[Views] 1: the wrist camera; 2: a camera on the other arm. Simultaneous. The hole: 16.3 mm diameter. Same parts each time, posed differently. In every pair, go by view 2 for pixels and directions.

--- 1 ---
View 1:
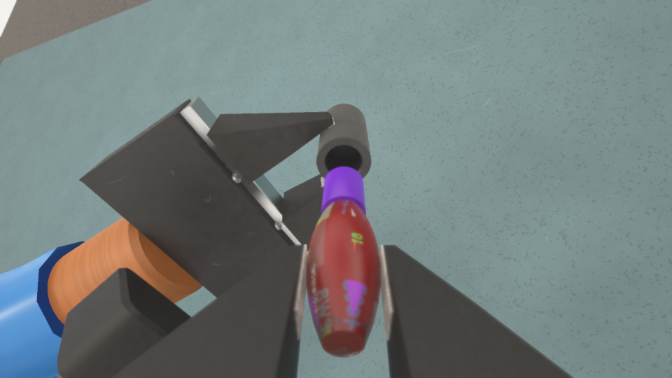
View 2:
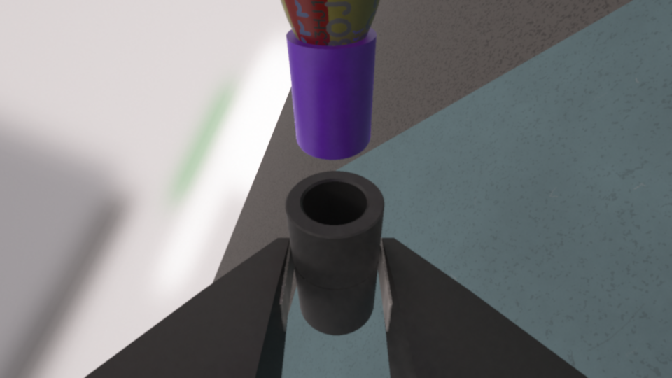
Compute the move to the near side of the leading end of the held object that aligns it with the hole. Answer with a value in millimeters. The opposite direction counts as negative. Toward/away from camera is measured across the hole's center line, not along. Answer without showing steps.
0.0
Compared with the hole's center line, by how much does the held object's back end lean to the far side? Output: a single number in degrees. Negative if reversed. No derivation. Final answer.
0
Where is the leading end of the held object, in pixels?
(333, 139)
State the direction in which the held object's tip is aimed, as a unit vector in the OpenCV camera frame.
[0.01, 0.76, 0.65]

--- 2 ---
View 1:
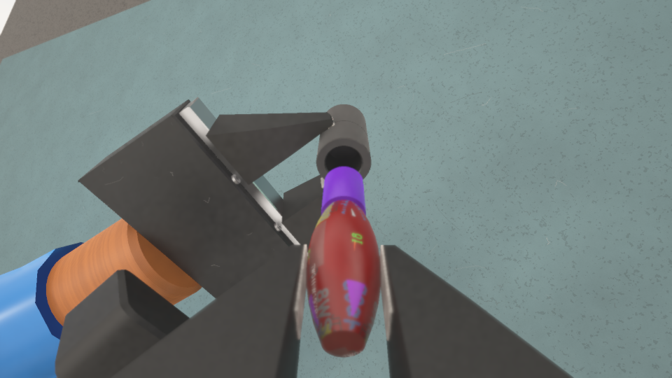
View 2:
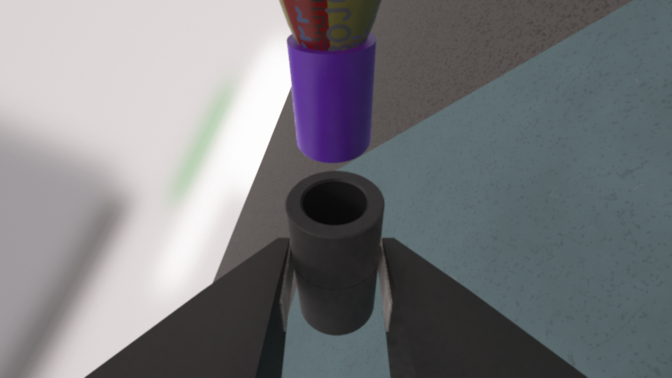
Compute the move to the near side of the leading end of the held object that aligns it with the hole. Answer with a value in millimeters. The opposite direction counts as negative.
0.0
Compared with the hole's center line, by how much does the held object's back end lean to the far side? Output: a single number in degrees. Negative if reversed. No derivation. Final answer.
0
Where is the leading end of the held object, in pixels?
(333, 142)
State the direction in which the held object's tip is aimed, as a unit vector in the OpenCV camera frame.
[0.01, 0.76, 0.65]
